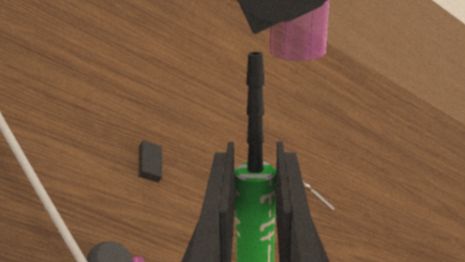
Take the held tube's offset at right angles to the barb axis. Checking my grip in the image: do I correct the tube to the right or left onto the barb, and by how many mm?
Left, 8 mm

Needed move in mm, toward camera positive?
-21 mm

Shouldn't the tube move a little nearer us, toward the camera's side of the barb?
No

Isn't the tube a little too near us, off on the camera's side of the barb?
Yes
